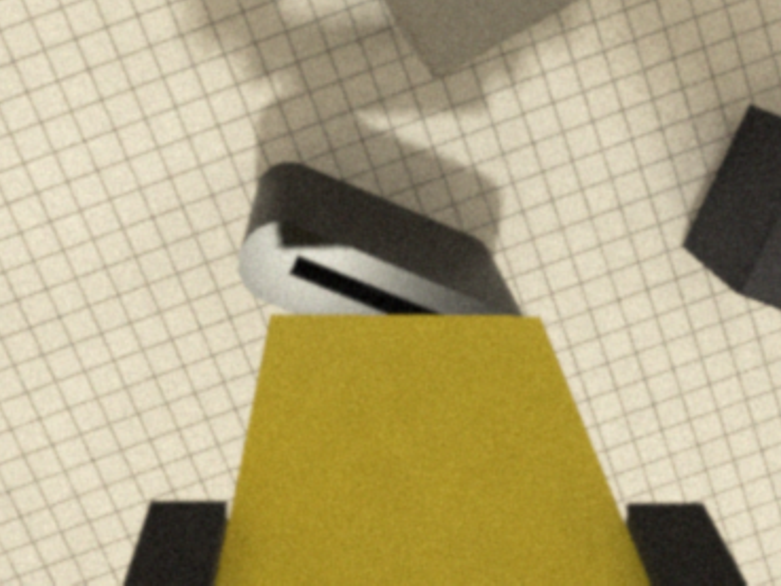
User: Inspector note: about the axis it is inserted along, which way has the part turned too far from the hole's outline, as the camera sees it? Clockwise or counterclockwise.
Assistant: counterclockwise

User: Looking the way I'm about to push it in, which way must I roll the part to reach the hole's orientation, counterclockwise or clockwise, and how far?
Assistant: Clockwise, 24°.

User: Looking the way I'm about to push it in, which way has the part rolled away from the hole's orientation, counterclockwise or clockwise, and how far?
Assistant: Counterclockwise, 24°.

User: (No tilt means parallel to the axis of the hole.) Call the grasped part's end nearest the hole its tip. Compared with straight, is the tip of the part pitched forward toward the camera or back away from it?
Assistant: The tip is pitched forward toward the camera.

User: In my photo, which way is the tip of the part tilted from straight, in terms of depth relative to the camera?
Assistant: Toward the camera

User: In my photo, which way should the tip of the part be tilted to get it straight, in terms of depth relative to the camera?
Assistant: Away from the camera

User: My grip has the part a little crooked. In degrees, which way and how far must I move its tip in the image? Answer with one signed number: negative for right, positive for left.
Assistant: 3°

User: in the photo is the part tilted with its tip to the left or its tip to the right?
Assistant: right

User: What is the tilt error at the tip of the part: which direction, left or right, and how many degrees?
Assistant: Right, 3°

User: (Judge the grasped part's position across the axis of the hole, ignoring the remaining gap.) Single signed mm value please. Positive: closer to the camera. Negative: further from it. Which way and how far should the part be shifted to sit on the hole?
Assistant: -7

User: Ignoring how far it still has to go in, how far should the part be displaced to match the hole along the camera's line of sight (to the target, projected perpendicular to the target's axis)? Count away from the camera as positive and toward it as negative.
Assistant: +7 mm

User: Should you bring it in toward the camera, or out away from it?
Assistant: Out away from it
